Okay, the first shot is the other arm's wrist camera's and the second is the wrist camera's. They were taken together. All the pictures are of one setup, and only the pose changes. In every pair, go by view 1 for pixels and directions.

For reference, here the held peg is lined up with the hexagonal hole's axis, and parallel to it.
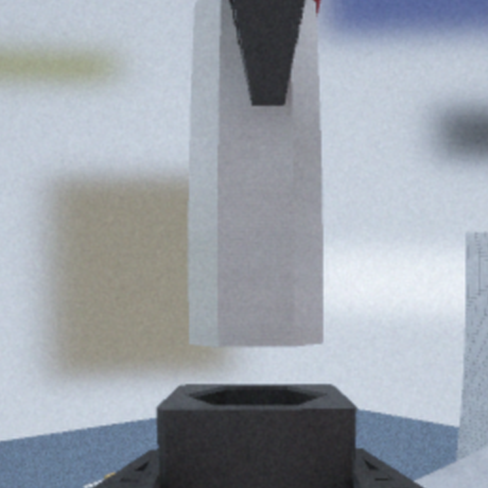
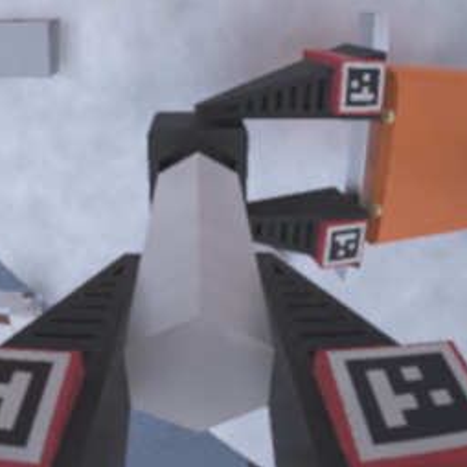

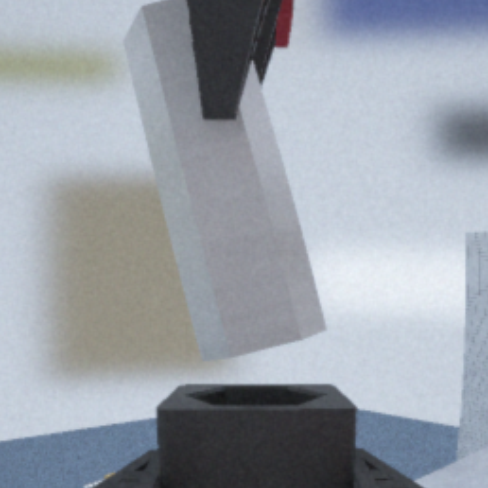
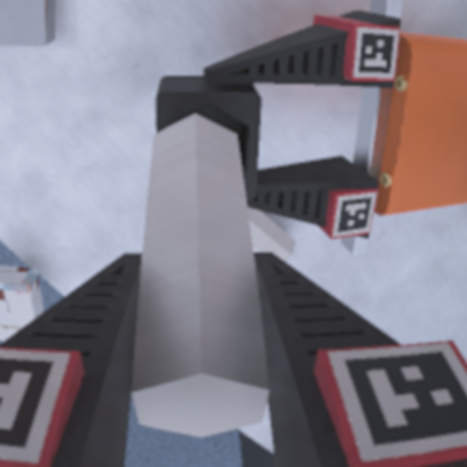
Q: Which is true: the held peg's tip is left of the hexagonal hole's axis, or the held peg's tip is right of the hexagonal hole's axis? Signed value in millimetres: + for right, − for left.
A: +1.6
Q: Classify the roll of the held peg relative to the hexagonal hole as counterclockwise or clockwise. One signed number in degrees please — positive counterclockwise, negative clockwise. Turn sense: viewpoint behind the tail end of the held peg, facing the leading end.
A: +1
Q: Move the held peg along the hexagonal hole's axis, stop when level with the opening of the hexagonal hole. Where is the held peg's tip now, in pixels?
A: (264, 391)

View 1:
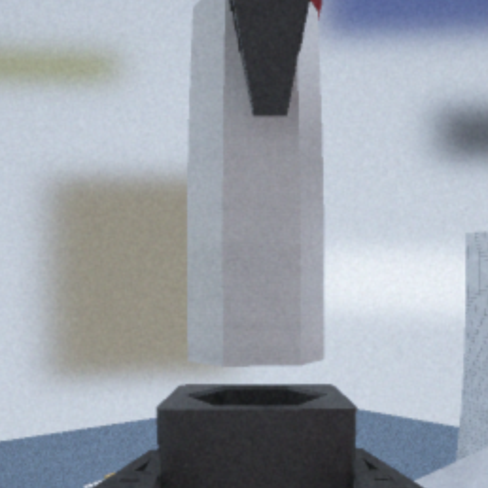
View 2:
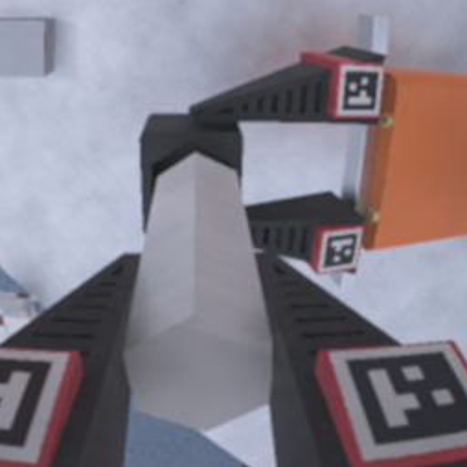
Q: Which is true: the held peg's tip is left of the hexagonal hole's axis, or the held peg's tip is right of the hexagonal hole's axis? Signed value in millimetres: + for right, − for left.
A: +0.1
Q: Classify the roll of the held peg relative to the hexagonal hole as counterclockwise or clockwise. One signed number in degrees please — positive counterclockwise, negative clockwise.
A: +5
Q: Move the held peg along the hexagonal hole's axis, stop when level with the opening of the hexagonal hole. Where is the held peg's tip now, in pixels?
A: (257, 396)

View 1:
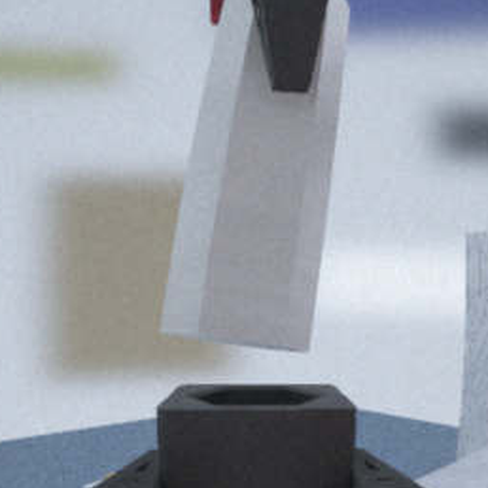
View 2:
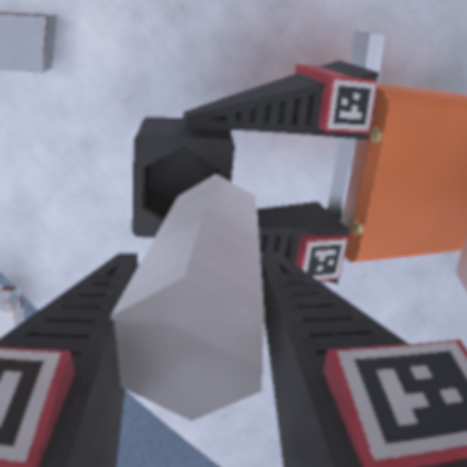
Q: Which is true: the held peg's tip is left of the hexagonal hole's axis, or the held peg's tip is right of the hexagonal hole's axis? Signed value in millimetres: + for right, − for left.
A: -3.5
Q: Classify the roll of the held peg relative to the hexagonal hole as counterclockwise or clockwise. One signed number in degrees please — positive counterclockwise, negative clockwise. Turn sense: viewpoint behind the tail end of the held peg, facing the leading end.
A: +6
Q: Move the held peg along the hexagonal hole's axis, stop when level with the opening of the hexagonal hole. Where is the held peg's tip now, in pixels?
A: (235, 404)

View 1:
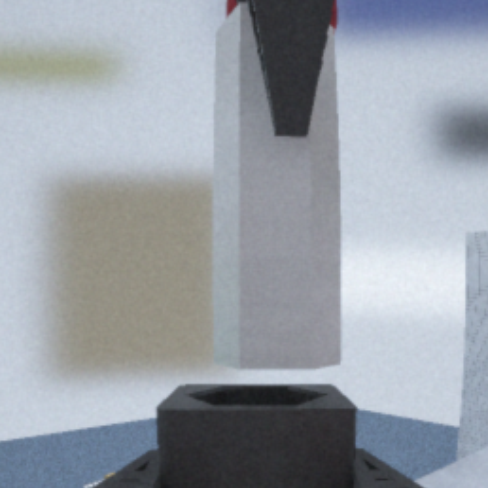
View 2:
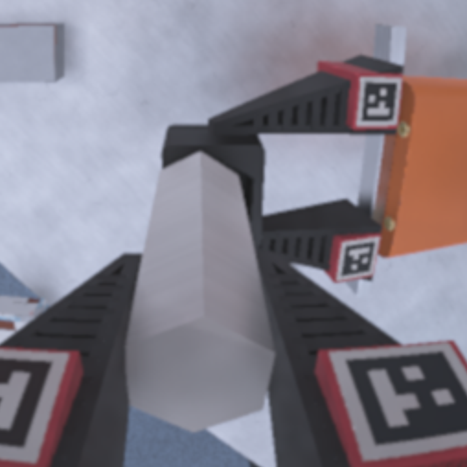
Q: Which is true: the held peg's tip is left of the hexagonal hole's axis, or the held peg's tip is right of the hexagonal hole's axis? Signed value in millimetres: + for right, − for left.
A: +3.9
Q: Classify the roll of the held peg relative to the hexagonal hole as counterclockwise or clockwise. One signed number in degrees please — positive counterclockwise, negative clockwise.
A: -4
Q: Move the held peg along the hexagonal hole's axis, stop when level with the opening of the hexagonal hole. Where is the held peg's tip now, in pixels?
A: (277, 390)
